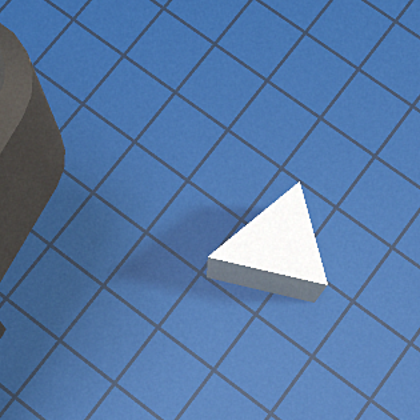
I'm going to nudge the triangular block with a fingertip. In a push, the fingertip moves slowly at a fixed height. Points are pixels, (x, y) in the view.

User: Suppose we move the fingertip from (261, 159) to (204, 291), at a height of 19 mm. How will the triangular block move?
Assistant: It slides, and turns counterclockwise by about 20° (seen from above).
